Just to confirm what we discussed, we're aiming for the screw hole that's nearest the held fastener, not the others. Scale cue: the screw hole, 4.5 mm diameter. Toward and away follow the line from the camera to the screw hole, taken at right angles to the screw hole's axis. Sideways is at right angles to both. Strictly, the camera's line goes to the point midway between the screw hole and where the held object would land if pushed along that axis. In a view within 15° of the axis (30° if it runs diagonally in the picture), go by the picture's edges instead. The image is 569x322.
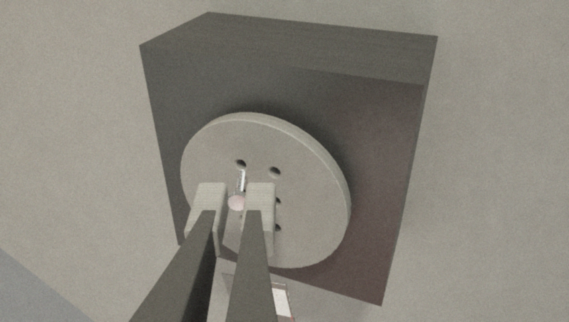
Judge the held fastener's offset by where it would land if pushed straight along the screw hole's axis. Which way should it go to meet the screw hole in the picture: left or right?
Left

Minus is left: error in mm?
2.4 mm

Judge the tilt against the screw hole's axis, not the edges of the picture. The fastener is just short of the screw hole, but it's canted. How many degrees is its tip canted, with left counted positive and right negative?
+16°

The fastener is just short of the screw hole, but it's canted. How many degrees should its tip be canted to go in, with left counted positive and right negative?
-16°

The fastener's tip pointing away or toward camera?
away

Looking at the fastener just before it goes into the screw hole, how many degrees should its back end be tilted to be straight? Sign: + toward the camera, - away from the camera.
-13°
